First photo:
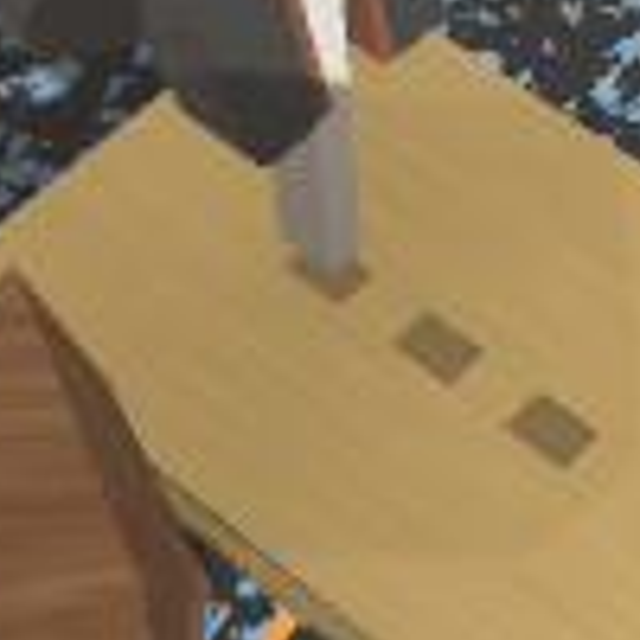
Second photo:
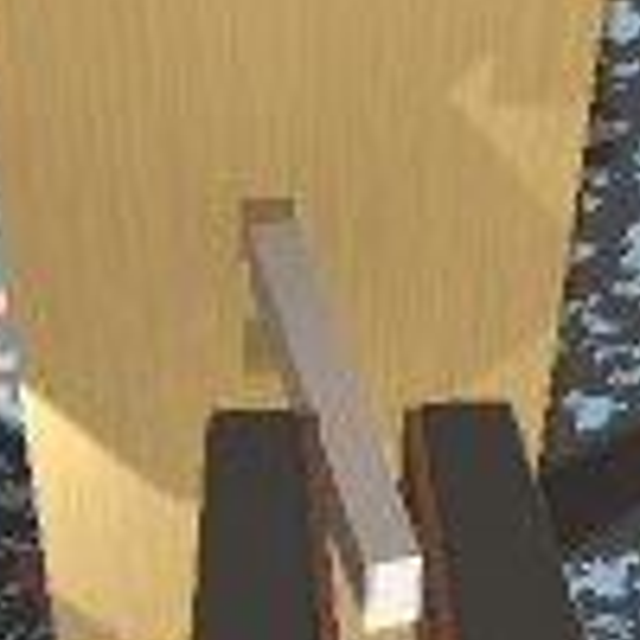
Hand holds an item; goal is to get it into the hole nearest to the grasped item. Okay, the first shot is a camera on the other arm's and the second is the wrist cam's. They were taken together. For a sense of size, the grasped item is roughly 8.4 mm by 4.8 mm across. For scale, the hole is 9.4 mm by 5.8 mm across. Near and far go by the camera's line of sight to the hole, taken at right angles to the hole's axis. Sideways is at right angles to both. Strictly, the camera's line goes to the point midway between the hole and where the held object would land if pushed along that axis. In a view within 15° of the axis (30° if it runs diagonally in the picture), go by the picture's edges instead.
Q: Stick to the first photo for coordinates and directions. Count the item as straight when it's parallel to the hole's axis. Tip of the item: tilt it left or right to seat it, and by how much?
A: Right by 8°
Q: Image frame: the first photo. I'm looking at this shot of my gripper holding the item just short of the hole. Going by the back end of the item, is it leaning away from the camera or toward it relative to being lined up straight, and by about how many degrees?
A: Away from the camera, 7°
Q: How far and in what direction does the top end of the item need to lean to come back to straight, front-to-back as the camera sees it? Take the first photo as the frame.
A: 7° toward the camera
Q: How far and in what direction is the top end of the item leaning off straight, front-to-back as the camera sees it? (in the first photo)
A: 7° away from the camera
